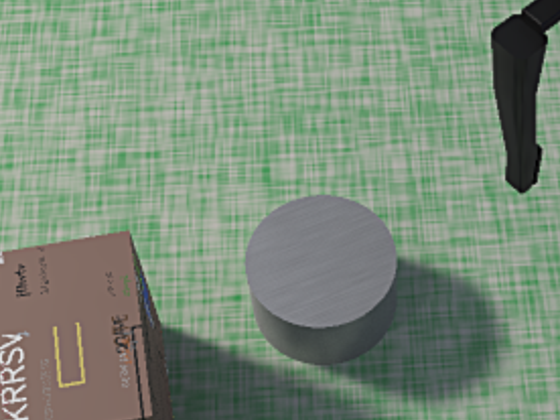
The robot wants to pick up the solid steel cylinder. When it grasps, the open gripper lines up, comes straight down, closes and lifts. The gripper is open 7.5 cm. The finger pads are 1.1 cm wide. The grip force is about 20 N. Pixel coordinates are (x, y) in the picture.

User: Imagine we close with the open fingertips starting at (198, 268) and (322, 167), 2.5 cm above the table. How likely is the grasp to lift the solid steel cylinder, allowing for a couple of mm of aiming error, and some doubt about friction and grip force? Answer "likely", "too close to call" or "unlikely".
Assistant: unlikely
